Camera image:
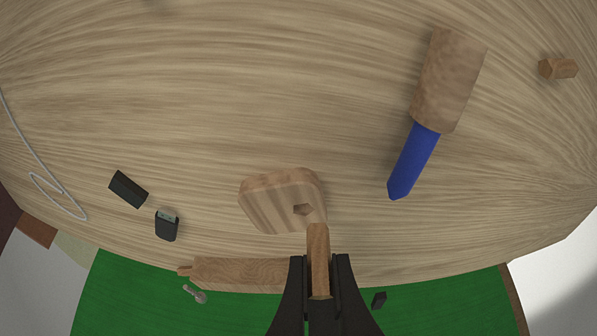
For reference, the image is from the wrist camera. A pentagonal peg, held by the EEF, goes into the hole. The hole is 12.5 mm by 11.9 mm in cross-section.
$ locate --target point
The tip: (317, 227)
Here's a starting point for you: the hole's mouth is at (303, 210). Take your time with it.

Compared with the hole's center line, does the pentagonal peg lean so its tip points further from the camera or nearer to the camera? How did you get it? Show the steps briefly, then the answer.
If it were straight, the pentagonal peg would be seen about 58° from end-on
It's seen about 61° from end-on
Its tail end leans 61 - 58 = 3° further from the camera, so its tip points nearer to the camera
Answer: nearer
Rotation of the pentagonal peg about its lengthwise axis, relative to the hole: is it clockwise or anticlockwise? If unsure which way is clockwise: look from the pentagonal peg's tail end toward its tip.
clockwise
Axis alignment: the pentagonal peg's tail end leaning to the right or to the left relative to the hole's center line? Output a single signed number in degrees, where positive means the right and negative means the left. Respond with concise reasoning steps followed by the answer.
Tip at (317, 227)
30 mm back along its center line: (320, 281)
If it were straight, that would be at (320, 280)
The difference has a component of 0.5 px to the left
At about 2.15 px/mm, that's 0.5 / 2.15 = 0.2 mm
Its tail end leans asin(0.2 / 30) = 0° that way
Answer: 0
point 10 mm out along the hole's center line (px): (303, 225)
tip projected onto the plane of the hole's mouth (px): (316, 210)
